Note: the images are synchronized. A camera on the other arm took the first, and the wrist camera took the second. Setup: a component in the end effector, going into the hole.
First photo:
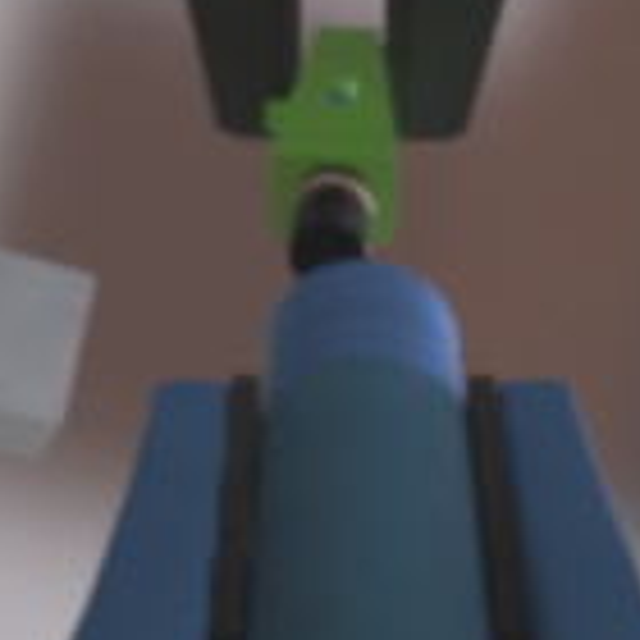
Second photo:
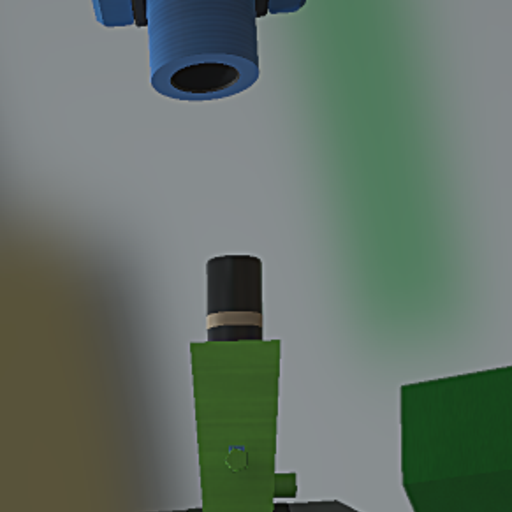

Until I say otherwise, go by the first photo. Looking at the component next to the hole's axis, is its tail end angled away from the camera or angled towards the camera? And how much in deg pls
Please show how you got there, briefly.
Tip at (327, 257)
30 mm back along its center line: (341, 111)
If it were straight, that would be at (329, 106)
The difference has a component of 4.5 px away from the camera
At about 9.21 px/mm, that's 4.5 / 9.21 = 0.5 mm
Its tail end leans asin(0.5 / 30) = 1° that way, so its tip points towards the camera
Answer: 1° away
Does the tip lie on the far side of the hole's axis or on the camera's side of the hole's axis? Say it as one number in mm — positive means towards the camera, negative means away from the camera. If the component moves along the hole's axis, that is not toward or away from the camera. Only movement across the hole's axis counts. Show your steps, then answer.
The first photo: tip at (327, 257), hole at (360, 342)
The second photo: tip at (233, 261), hole at (204, 78)
Let g be the gap along the axis, d the offset away from the first photo's camera, and s the offset to the right in the first photo
s ≈ -2.5 mm
In the first photo it looks 7.1 mm out along the axis: 0.54 g - 0.84 d - 0.02 s = 7.1
In the second photo it looks 21.7 mm out along the axis: 0.92 g + 0.4 d - 0.01 s = 21.7
Solving: g = 21.3 mm, d = 5.3 mm
Answer: -5.3
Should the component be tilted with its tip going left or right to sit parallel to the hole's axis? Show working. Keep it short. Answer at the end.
Tip at (327, 257)
30 mm back along its center line: (341, 111)
If it were straight, that would be at (329, 106)
The difference has a component of 12.4 px right
At about 10.09 px/mm, that's 12.4 / 10.09 = 1.2 mm
Its tail end leans asin(1.2 / 30) = 2° that way, so its tip points left
Answer: right
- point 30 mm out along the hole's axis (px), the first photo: (356, 152)
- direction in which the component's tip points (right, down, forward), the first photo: [-0.04, 0.49, -0.87]
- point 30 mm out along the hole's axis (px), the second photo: (218, 323)
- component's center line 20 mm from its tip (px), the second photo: (236, 420)
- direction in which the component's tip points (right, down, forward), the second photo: [-0.01, -1.00, 0.03]
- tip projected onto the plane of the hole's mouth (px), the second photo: (224, 95)
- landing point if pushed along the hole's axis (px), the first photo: (326, 405)
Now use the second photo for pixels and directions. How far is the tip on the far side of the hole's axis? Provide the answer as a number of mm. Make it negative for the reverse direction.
5.5
